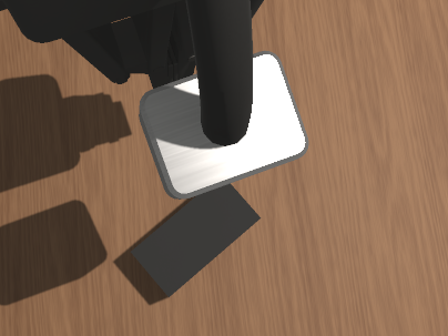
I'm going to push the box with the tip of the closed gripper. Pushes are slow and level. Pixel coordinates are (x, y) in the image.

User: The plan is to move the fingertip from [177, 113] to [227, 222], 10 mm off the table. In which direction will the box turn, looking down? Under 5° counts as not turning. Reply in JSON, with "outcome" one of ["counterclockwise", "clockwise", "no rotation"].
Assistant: {"outcome": "clockwise"}
